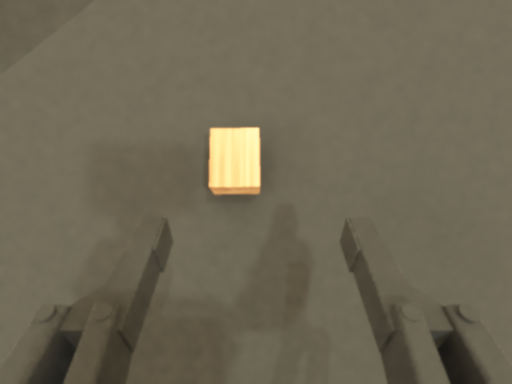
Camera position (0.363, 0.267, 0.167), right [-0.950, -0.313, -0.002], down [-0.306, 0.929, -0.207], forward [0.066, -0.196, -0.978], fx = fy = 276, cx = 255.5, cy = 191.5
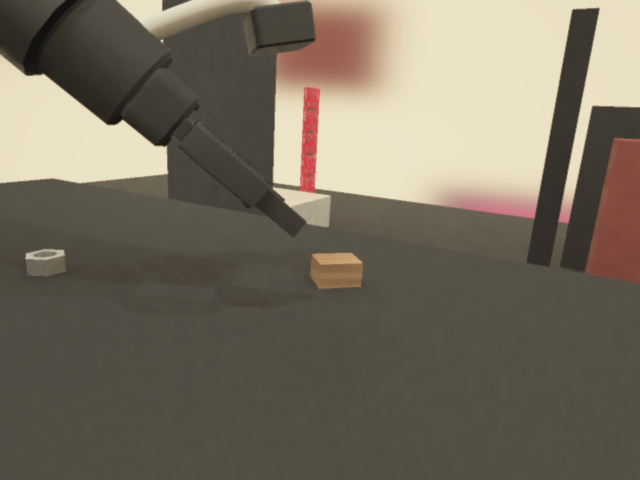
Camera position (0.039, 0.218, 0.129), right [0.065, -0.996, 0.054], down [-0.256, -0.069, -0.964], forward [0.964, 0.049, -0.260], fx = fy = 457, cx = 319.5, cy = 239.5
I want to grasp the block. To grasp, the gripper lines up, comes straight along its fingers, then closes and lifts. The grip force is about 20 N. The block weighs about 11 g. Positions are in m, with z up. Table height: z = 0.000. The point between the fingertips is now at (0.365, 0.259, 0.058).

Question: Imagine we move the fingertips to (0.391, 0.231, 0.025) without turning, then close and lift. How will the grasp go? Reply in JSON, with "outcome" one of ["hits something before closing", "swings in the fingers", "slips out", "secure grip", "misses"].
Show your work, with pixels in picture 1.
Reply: Open fingertips: (165, 168) and (291, 168)
Their height above the table: 0.025 m
Way in: clear.
The fingers overlap it by 0.001 m from their tips.
They meet a corner or a slope.
That's too steep for friction to hold.
Answer: {"outcome": "slips out"}

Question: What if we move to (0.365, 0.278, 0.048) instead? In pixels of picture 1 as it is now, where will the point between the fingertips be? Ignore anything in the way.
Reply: (242, 275)

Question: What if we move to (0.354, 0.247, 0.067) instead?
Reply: (295, 206)

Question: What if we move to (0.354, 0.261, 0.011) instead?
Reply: (274, 245)

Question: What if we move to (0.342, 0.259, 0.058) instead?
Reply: (312, 248)
